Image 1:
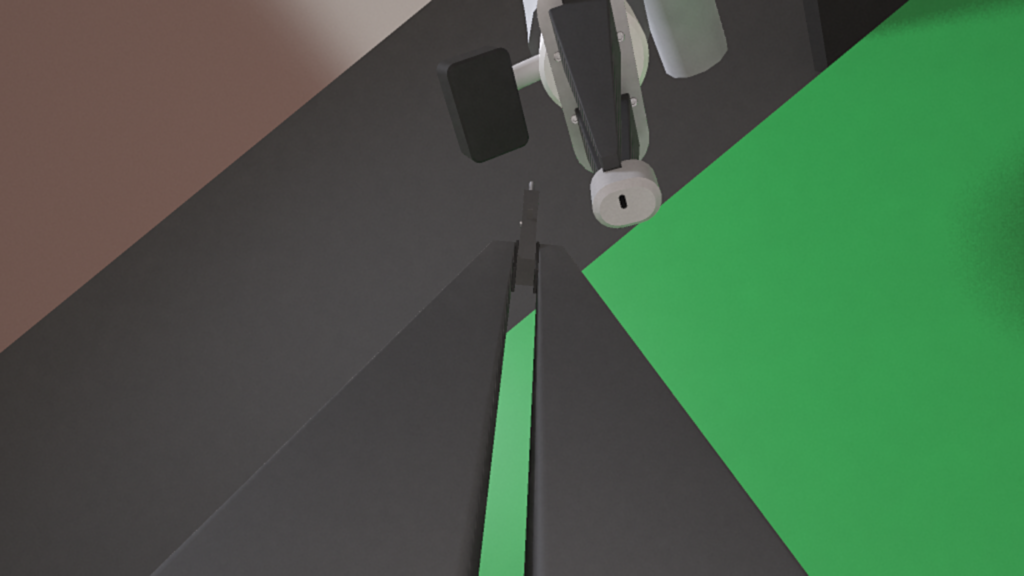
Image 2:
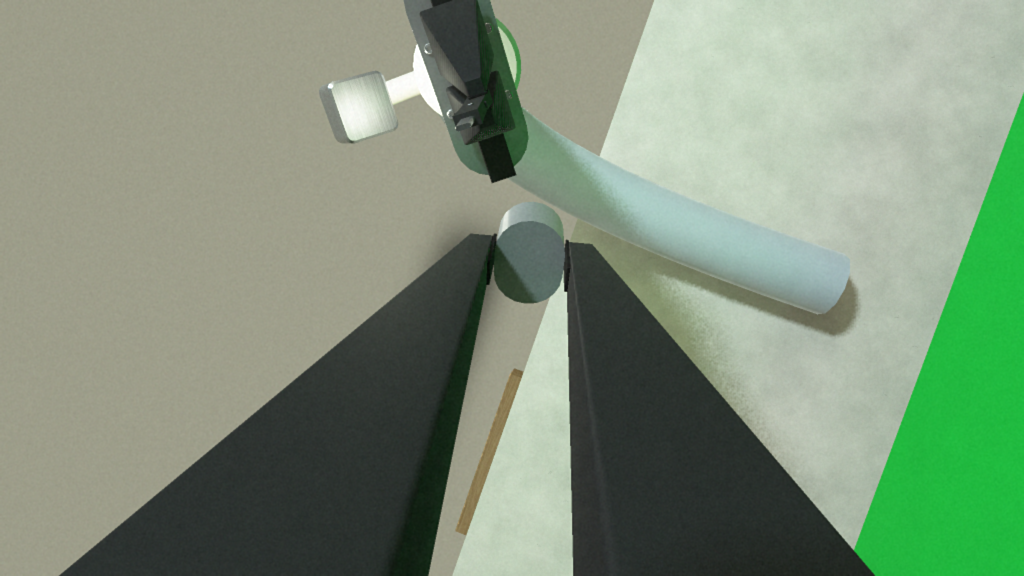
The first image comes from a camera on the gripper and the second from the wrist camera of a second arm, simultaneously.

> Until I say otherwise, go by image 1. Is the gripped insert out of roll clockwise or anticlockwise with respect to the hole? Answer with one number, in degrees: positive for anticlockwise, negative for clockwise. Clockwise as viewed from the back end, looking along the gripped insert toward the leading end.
-21

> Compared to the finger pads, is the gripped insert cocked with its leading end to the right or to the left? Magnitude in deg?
0°

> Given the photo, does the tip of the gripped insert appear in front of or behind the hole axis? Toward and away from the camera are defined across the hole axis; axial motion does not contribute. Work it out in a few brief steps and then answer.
Image 1: leading end at (531, 188), hole at (622, 201)
Image 2: leading end at (463, 127), hole at (523, 234)
Let g be the gap along the axis, d the offset away from image 1's camera, and s the offset to the right in image 1
s ≈ -27.7 mm
In image 1 it looks -9.9 mm out along the axis: 0.48 g + 0.87 d + 0.14 s = -9.9
In image 2 it looks -18.9 mm across the axis (right is positive): 0.98 d + 0.2 s = -18.9
Solving: g = 12.2 mm, d = -13.6 mm
So: in front

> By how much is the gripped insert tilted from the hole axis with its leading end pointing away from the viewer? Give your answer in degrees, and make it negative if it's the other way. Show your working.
Leading end at (531, 188)
30 mm back along its center line: (527, 240)
If it were straight, that would be at (527, 240)
The difference has a component of 0.0 px away from the viewer
At about 3.36 px/mm, that's 0.0 / 3.36 = 0.0 mm
Its back end leans asin(0.0 / 30) = 0° that way
So: 0

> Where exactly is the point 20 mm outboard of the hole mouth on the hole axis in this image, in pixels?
(629, 233)

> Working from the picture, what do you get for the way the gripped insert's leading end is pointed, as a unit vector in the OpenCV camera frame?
[0.06, -0.59, 0.80]

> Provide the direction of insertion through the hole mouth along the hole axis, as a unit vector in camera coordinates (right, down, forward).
[0.06, -0.59, 0.80]

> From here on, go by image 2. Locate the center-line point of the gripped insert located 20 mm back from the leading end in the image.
(471, 112)

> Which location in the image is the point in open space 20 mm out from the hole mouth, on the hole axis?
(525, 209)

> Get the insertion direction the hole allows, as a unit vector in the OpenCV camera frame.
[-0.05, 0.47, -0.88]

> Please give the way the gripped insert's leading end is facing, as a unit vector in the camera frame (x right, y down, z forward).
[-0.05, 0.47, -0.88]

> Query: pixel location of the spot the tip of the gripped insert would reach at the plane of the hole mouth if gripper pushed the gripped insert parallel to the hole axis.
(456, 137)

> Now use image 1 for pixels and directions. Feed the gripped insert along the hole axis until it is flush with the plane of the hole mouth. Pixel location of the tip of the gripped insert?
(533, 170)
